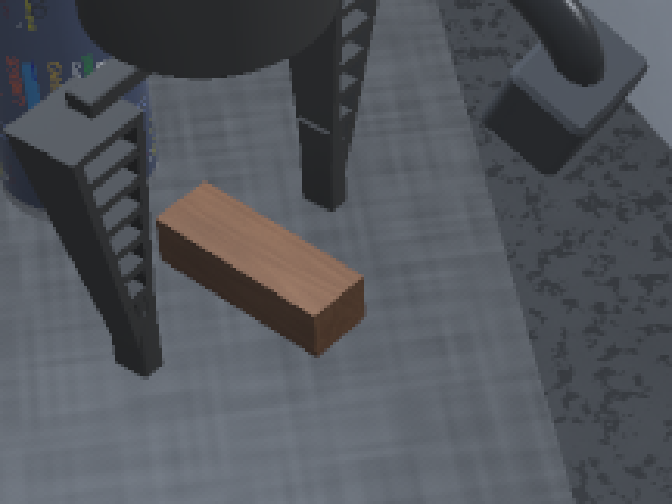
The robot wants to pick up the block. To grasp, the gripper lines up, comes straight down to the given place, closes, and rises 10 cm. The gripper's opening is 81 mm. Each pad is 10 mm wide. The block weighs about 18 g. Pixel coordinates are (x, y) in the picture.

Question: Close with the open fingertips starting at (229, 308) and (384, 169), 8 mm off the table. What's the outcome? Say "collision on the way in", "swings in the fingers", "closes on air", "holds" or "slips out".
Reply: holds
